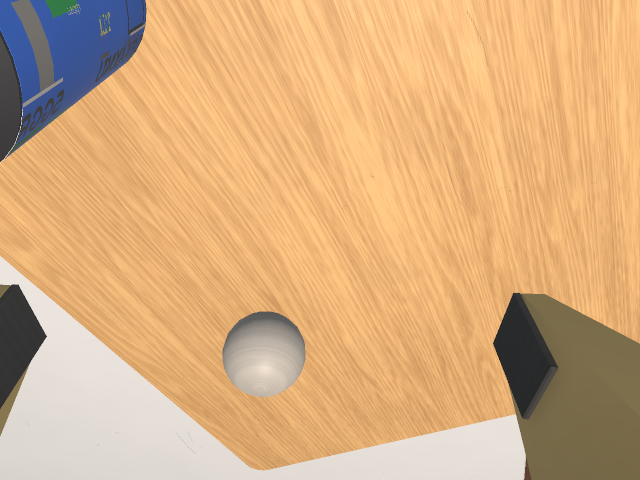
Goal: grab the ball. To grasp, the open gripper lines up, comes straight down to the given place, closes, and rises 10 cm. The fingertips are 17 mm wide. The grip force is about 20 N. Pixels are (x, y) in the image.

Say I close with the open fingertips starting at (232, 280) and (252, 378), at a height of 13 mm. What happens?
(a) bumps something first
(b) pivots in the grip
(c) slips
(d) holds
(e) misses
d

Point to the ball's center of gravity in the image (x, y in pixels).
(264, 353)
